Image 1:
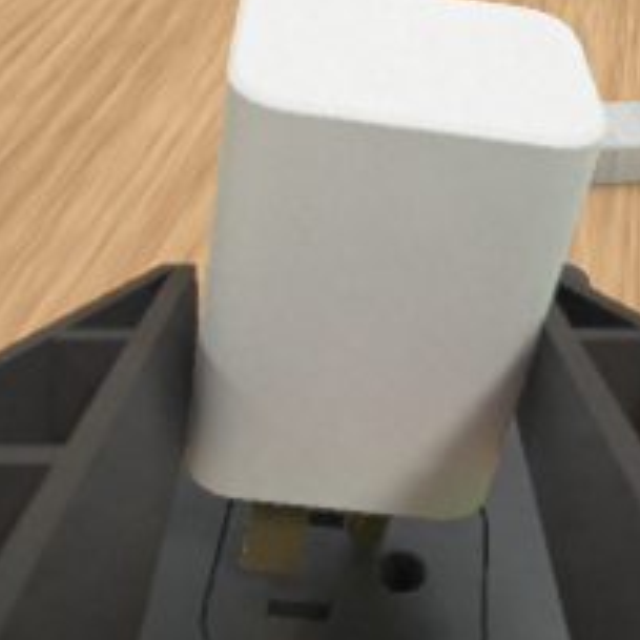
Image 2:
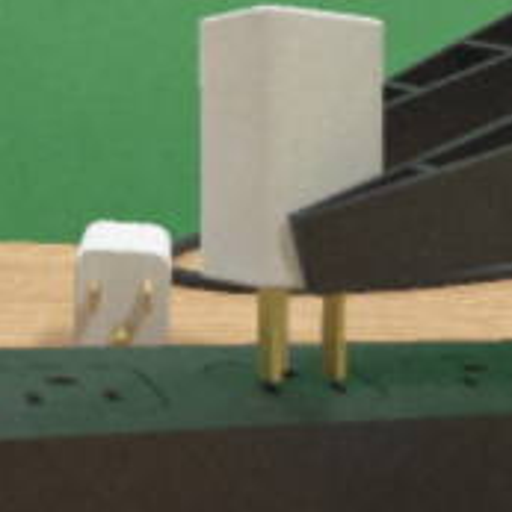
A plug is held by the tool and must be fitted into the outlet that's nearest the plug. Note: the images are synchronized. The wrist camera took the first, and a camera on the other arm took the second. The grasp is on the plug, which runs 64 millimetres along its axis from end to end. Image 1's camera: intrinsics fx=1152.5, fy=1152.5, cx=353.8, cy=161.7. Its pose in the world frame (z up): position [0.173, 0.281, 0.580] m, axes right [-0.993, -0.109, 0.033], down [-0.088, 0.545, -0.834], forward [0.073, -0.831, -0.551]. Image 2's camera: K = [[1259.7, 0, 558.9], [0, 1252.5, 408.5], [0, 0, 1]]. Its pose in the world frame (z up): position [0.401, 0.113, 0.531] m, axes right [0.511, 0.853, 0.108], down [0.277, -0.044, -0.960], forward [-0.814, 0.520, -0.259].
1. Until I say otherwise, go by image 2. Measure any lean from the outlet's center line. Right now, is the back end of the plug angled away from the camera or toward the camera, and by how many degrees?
Away from the camera, 6 degrees
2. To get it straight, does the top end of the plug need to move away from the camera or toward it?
Toward
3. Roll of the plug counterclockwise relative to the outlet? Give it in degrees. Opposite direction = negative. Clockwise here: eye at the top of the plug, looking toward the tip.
6
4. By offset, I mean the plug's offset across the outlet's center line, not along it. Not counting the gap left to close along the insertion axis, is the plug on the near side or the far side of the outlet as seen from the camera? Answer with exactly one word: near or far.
near
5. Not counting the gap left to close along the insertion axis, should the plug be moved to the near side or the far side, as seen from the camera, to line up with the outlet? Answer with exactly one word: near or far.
far
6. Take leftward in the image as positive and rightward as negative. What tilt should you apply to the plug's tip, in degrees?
3°
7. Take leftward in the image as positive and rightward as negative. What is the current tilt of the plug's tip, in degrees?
-3°
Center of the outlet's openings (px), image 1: (350, 565)
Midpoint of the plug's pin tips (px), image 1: (316, 526)
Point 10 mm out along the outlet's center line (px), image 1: (353, 507)
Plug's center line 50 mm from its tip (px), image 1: (389, 178)
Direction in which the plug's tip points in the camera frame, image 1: [-0.16, 0.82, 0.55]
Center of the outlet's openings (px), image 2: (295, 381)
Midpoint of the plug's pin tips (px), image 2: (289, 375)
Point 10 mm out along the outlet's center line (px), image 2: (298, 330)
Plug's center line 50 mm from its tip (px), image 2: (290, 100)
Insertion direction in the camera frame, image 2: [-0.11, 0.96, 0.26]
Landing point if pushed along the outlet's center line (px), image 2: (288, 388)
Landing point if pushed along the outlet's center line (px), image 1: (315, 539)
